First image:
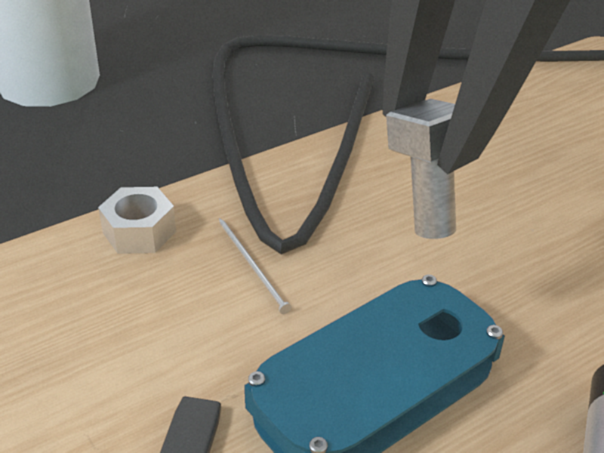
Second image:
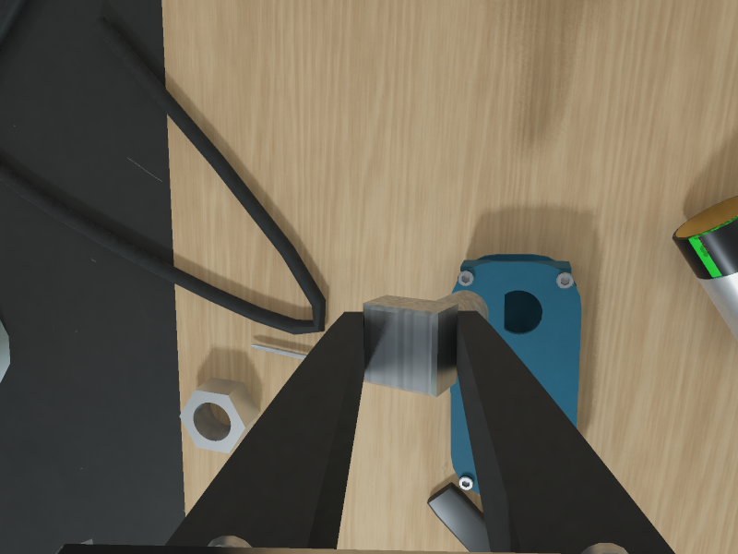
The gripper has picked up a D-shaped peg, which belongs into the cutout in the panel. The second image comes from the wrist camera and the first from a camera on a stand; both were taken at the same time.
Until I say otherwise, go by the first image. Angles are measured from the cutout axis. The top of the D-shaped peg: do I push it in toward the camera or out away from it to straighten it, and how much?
In toward the camera, 13 degrees
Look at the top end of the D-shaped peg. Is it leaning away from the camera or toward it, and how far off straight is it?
Away from the camera, 13 degrees
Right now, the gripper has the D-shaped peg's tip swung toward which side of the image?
Right
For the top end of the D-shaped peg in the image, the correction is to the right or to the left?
right
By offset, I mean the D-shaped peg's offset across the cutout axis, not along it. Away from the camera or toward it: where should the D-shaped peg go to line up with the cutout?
Toward it
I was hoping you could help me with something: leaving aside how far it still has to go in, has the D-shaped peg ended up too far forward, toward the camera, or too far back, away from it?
back
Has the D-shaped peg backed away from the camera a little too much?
Yes
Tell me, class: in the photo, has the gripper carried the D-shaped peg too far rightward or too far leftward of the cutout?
It has carried it too far leftward.
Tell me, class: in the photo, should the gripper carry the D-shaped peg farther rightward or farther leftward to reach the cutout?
It should carry it farther rightward.
